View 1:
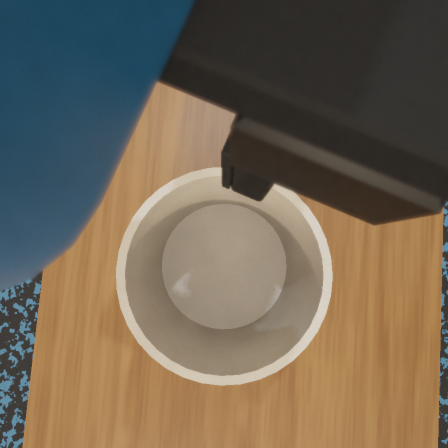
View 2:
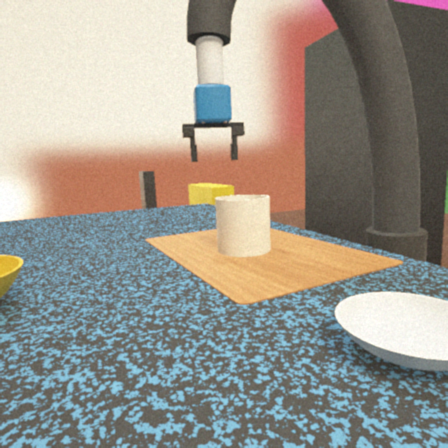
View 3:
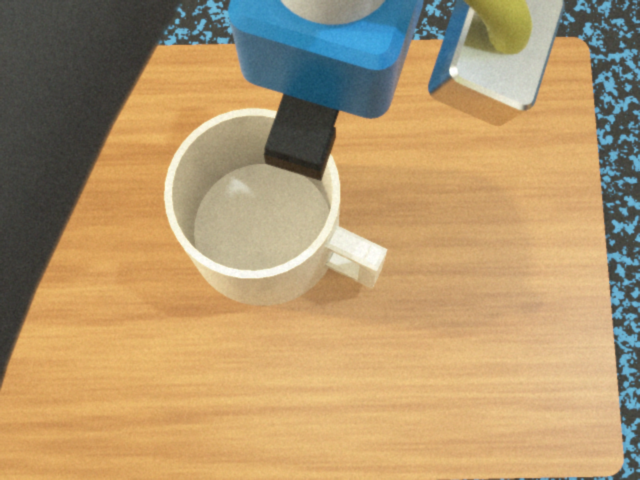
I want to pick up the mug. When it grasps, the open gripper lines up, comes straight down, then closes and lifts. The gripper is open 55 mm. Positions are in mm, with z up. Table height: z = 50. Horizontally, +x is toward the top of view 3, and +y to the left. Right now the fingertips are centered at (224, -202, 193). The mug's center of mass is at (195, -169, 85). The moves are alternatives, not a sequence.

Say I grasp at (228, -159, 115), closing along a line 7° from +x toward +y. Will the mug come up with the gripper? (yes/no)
yes

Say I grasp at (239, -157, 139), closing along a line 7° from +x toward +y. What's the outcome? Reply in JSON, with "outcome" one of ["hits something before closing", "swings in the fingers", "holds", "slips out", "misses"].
{"outcome": "misses"}

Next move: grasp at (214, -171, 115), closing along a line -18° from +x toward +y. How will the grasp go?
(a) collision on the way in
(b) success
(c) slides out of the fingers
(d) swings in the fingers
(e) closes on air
b

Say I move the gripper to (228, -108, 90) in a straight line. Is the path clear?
No

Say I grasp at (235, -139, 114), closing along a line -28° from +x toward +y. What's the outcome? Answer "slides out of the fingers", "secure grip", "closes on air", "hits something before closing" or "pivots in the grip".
hits something before closing

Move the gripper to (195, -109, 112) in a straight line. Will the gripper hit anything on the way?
Yes.

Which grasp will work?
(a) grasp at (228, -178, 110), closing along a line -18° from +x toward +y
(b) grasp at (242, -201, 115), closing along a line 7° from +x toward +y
(a)

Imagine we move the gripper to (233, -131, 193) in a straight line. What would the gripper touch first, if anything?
Nothing

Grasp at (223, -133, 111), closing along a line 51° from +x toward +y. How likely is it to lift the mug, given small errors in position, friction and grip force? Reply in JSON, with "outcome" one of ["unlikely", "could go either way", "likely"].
{"outcome": "likely"}
